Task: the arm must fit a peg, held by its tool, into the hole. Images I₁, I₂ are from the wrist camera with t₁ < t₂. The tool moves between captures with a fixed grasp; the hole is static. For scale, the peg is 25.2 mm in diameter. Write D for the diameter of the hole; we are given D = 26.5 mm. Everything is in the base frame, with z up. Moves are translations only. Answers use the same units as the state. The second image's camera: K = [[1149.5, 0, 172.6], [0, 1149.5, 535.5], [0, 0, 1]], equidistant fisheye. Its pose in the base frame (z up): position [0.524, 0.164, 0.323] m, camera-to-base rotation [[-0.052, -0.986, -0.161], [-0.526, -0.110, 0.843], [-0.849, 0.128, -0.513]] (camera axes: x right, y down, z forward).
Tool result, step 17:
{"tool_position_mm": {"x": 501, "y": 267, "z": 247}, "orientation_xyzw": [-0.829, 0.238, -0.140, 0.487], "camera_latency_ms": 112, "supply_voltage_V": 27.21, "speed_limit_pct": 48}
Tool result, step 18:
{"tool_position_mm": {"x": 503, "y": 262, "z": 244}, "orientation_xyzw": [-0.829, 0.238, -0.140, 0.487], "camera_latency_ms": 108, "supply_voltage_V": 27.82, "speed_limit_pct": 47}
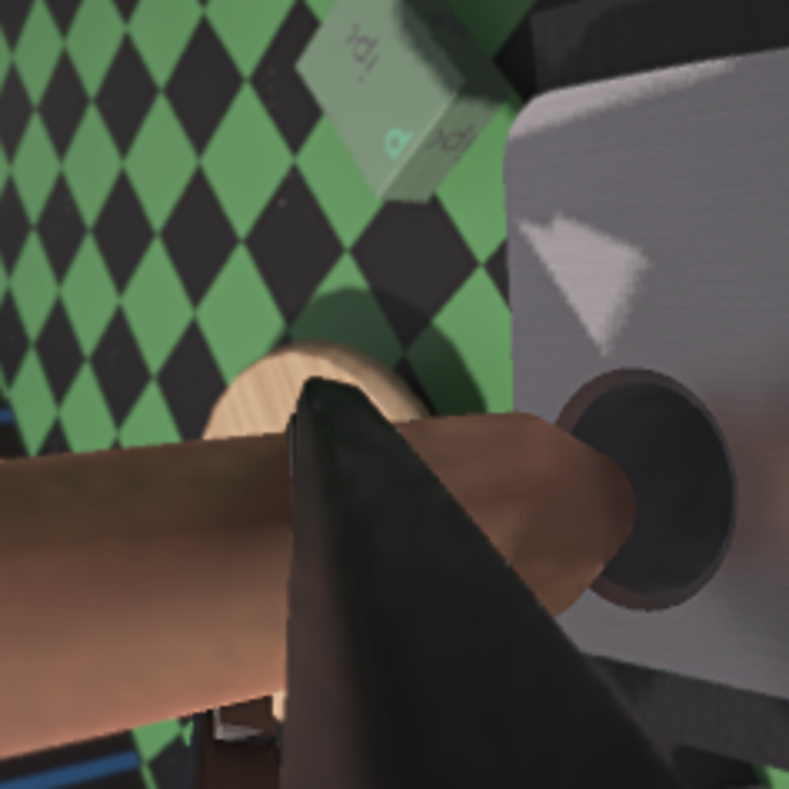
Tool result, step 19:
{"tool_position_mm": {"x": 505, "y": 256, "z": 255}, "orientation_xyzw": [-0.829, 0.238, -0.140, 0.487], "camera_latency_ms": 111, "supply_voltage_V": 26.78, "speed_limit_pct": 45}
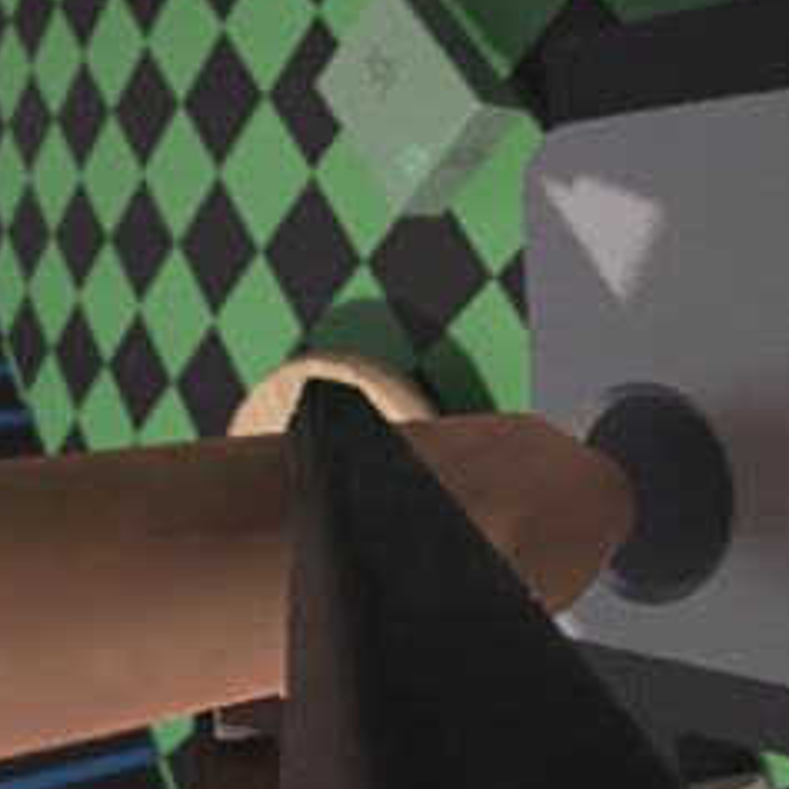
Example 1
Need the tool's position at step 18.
{"x": 503, "y": 262, "z": 244}
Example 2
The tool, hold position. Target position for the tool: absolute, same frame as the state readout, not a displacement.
{"x": 505, "y": 256, "z": 255}
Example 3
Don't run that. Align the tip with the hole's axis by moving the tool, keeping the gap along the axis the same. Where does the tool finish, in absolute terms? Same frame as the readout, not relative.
{"x": 505, "y": 256, "z": 255}
